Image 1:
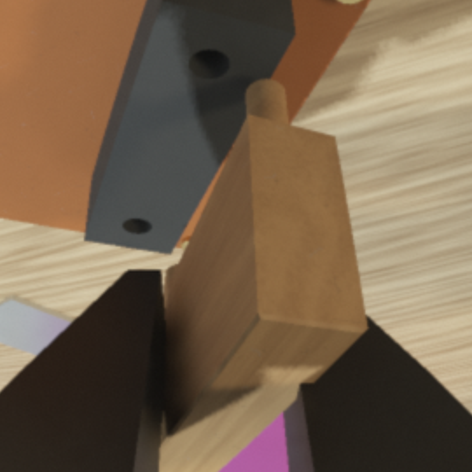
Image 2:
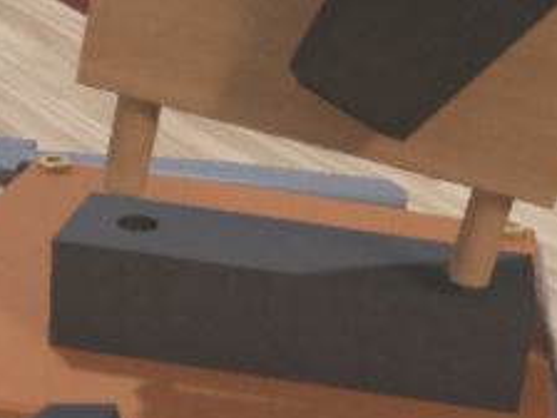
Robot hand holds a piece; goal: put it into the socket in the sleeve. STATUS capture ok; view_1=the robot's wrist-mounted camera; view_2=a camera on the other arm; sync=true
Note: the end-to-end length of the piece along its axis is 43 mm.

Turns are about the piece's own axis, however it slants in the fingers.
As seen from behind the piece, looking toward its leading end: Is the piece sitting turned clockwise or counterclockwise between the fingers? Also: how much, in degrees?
clockwise, 18°
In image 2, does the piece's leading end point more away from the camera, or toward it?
away
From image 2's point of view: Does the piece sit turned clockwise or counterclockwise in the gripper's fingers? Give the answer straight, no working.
clockwise
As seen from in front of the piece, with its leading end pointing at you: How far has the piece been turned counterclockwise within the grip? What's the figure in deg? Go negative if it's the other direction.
18
